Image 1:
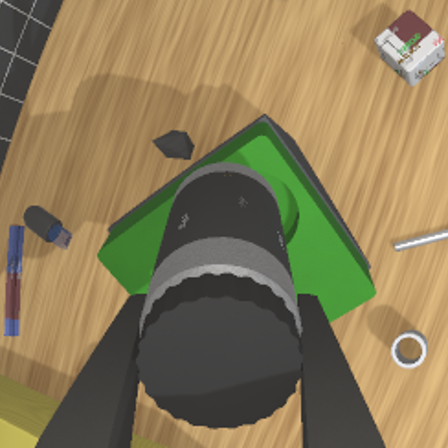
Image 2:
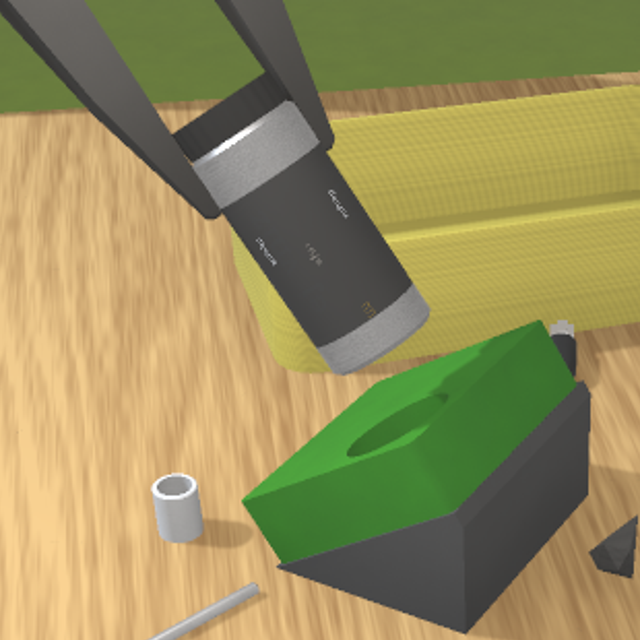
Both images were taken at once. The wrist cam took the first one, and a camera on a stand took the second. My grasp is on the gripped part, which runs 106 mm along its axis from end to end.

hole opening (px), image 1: (250, 216)
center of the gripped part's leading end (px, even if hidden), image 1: (225, 211)
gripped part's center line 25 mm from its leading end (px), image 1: (224, 236)
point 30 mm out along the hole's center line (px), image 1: (248, 242)
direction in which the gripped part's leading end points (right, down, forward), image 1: [-0.05, -0.47, 0.88]
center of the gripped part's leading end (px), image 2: (384, 344)
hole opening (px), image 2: (397, 424)
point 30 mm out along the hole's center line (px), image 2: (357, 359)
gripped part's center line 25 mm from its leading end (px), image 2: (347, 289)
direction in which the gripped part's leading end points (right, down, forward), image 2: [0.52, 0.78, 0.34]
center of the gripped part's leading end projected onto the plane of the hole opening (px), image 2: (426, 414)
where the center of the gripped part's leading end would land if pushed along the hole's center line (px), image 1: (230, 187)
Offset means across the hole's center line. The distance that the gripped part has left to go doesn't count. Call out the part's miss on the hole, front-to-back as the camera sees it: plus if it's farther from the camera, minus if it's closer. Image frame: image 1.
-13.0 mm
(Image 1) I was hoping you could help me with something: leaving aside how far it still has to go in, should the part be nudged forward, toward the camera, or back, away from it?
back
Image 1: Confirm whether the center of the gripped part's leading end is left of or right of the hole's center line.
left
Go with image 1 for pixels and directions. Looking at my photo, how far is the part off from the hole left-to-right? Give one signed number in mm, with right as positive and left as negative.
-11.2 mm
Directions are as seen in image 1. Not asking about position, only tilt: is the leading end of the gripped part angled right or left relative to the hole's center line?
left
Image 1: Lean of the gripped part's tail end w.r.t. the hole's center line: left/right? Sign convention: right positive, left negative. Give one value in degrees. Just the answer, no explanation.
3
